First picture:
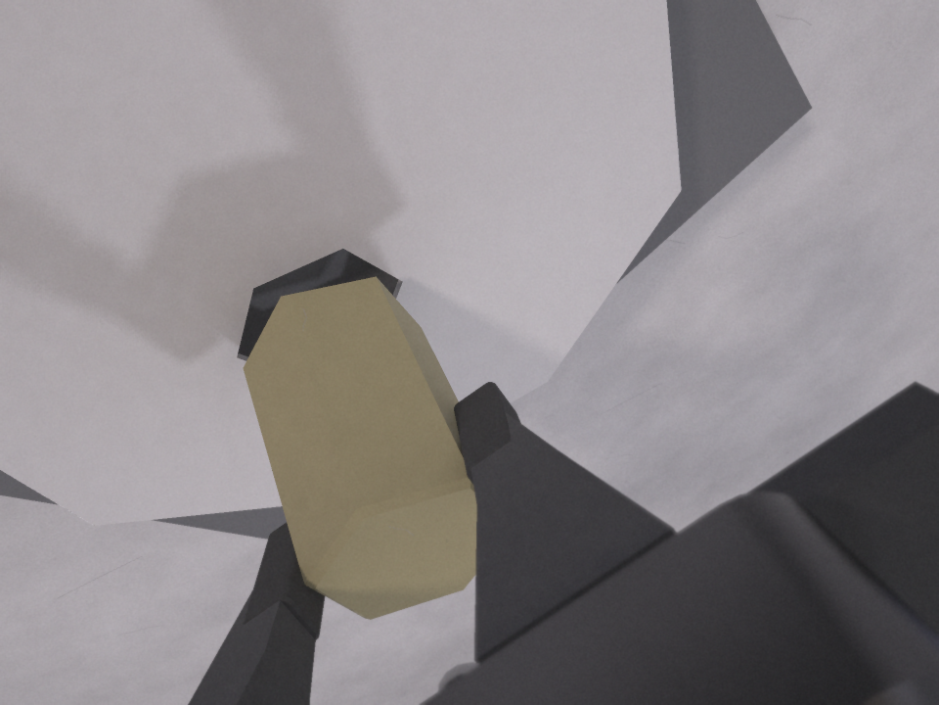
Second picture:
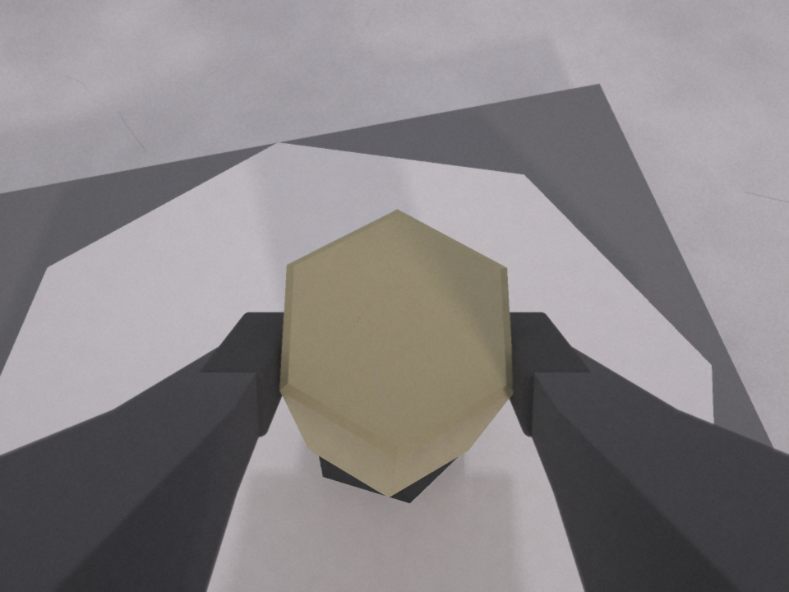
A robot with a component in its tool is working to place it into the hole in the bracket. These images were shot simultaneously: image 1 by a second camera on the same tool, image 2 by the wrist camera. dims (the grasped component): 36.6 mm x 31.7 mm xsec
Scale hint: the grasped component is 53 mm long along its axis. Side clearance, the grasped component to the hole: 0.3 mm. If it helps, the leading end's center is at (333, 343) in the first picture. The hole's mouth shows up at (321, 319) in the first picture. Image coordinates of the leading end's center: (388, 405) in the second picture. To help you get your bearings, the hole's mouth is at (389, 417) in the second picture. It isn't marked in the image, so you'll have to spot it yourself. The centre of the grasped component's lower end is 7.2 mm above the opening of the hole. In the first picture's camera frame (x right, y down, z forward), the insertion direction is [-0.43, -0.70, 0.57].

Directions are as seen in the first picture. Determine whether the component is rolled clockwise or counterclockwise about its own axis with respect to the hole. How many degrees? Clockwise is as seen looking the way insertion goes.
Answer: 13.2 deg clockwise
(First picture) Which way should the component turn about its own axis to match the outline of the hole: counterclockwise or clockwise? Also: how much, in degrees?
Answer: 13.2 deg counterclockwise
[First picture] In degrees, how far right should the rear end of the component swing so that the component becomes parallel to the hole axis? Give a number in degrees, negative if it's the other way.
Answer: +3.5
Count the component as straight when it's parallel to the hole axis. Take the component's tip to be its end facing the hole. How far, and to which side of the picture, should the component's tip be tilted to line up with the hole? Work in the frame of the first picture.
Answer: 3.5° to the left
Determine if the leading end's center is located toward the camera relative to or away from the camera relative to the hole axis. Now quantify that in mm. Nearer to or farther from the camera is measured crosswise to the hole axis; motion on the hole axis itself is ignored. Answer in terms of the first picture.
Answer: 0.0 mm
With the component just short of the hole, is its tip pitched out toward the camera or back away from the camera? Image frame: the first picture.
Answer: Back away from the camera
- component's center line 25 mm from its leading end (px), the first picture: (368, 432)
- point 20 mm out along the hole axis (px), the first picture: (356, 389)
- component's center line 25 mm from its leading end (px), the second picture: (392, 375)
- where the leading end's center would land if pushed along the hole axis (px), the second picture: (389, 417)
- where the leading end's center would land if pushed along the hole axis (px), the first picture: (321, 319)
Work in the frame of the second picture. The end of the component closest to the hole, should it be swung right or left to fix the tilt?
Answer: It should be swung right.
